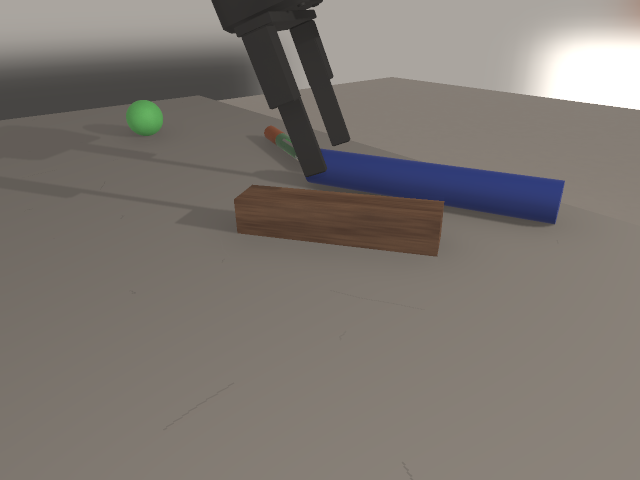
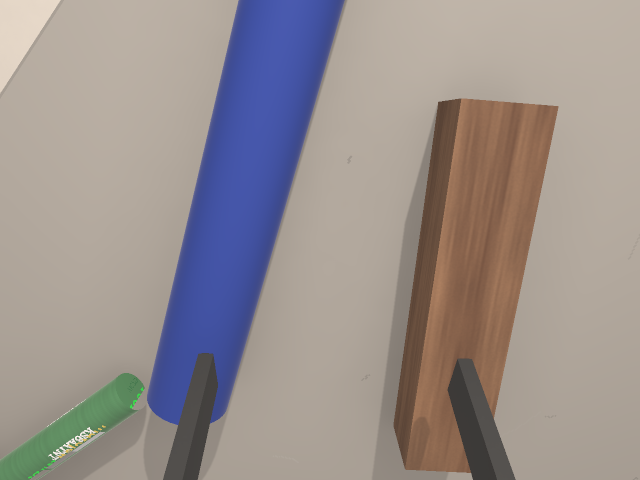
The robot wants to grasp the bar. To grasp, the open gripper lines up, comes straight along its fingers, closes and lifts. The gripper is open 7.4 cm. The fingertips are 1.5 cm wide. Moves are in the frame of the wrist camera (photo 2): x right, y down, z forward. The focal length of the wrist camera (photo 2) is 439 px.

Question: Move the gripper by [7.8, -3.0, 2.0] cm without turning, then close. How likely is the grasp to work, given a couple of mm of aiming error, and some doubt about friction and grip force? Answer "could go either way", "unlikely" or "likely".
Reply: unlikely

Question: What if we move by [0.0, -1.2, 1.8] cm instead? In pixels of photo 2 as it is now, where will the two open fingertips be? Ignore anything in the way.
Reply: [228, 317] and [436, 322]

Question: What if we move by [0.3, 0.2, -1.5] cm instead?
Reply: [213, 390] and [475, 395]
